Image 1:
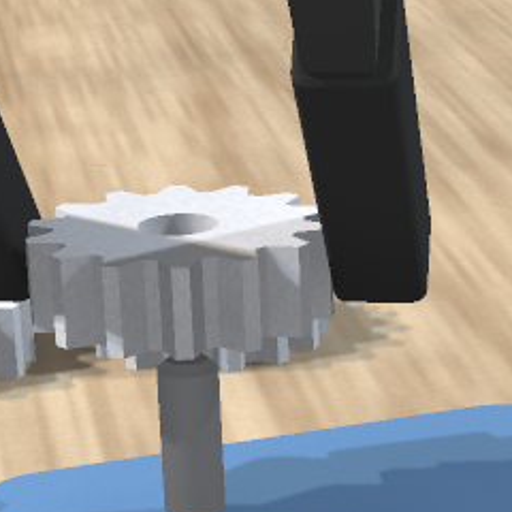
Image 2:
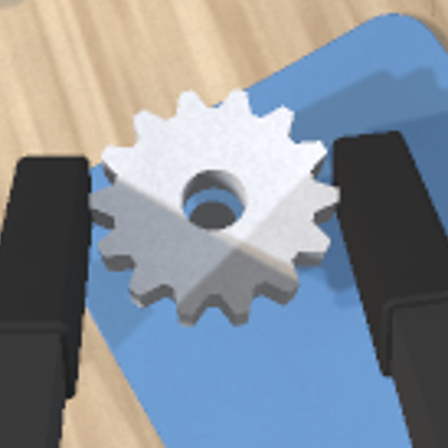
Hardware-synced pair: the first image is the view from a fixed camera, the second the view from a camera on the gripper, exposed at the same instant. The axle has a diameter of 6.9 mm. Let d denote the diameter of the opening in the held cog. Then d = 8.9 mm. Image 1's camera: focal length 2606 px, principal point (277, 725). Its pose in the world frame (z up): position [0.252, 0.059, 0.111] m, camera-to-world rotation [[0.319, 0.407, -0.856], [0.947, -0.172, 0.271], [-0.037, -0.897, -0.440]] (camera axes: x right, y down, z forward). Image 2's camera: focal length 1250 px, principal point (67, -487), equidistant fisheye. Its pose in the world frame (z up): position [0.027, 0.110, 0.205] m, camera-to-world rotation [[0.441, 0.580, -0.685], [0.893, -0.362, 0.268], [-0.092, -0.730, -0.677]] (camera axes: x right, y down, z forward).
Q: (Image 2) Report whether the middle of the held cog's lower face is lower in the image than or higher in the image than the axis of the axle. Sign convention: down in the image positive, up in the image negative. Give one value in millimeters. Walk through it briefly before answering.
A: Leading end at (213, 217), axle at (212, 220)
Gap along the axis ≈ 5.6 mm
Pushed straight on, it lands at (212, 226)
Its miss has a component of 6.1 px down in the image
Scale that way ≈ 6.38 px/mm
Offset = 6.1 / 6.38 = 1.0 mm
=> 1.0
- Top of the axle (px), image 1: (186, 358)
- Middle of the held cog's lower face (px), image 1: (183, 312)
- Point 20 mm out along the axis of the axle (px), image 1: (177, 179)
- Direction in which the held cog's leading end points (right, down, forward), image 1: [0.04, 0.90, 0.44]
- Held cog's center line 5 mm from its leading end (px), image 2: (213, 208)
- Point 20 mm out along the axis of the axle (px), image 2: (213, 183)
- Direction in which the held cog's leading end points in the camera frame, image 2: [0.09, 0.73, 0.68]
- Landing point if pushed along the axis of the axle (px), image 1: (185, 361)
